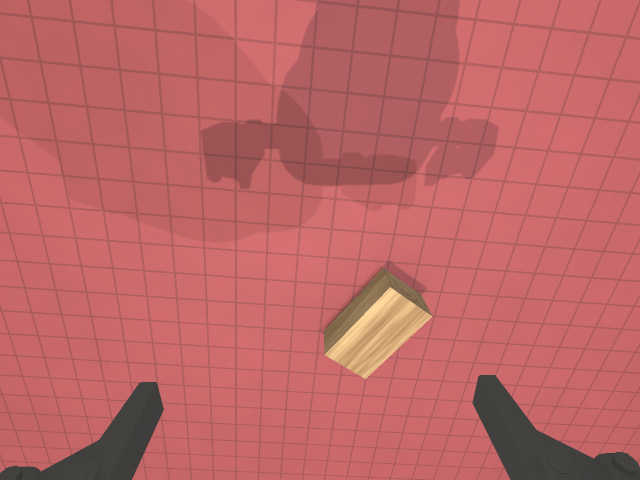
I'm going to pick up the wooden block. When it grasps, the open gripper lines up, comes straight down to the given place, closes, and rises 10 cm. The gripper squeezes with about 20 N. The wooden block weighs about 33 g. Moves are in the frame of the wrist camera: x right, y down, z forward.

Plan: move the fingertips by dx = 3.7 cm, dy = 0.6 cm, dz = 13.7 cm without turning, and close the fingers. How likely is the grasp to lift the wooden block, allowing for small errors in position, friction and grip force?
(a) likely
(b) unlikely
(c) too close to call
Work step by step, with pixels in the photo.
Open fingertips: (303, 319) and (443, 316)
Their height above the table: 0.7 cm
Way in: clear.
The fingers overlap it by 1.8 cm from their tips.
Width at the pads: 5.2 cm
Once gripped, the pads press on it about 15° from head-on.
Weight: about 33 g
Center of mass: (374, 324), 0.2 cm horizontally from the middle of where it's gripped
The pads can hold that.
Answer: a

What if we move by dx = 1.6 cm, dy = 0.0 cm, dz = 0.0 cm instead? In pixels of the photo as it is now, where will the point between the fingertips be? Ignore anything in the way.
(371, 393)

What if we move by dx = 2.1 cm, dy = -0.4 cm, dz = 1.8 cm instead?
(377, 360)

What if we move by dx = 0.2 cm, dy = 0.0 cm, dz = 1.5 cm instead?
(323, 375)

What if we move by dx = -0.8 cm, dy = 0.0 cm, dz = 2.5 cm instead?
(296, 365)

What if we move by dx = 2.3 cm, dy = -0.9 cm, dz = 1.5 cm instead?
(384, 347)

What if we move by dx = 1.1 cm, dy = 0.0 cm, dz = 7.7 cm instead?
(340, 329)
